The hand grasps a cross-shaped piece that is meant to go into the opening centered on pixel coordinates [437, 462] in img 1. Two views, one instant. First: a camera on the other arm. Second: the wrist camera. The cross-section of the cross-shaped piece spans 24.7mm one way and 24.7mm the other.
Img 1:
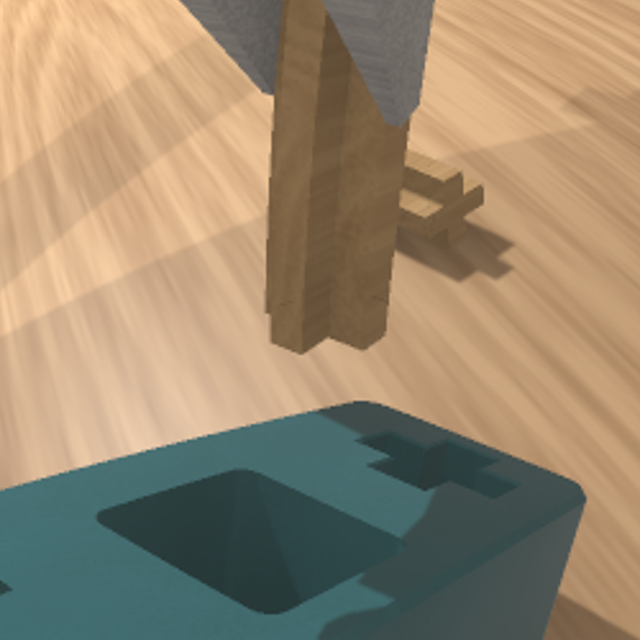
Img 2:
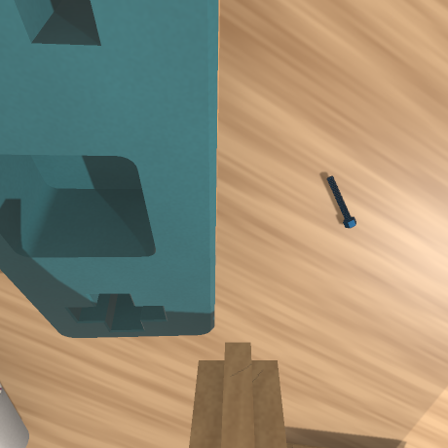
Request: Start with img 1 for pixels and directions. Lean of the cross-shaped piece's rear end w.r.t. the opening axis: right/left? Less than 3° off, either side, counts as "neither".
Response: left
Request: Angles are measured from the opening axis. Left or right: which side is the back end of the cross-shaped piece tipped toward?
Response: Left
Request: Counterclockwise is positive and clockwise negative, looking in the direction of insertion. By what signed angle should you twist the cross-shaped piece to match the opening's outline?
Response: -3°
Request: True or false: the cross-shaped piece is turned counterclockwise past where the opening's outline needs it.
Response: True
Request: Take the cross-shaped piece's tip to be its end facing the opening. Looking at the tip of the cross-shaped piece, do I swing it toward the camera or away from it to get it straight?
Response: Toward
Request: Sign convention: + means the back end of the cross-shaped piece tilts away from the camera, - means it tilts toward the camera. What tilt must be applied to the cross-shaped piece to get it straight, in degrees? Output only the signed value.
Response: +19
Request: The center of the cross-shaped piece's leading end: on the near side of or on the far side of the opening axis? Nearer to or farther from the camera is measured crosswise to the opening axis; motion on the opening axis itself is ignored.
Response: far side
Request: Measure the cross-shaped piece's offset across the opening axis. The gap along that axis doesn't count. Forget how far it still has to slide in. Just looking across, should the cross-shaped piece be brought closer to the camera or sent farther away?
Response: closer
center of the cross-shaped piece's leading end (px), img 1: [324, 323]
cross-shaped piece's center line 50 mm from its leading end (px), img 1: [343, 80]
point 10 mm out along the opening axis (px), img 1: [450, 409]
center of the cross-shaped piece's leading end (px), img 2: [237, 368]
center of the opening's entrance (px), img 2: [118, 314]
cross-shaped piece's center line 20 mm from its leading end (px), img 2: [237, 435]
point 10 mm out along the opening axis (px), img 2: [113, 347]
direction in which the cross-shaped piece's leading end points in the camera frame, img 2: [0.00, -0.51, 0.86]
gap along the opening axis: 14.2 mm
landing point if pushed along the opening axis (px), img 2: [236, 324]
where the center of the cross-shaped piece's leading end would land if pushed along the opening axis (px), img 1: [310, 390]
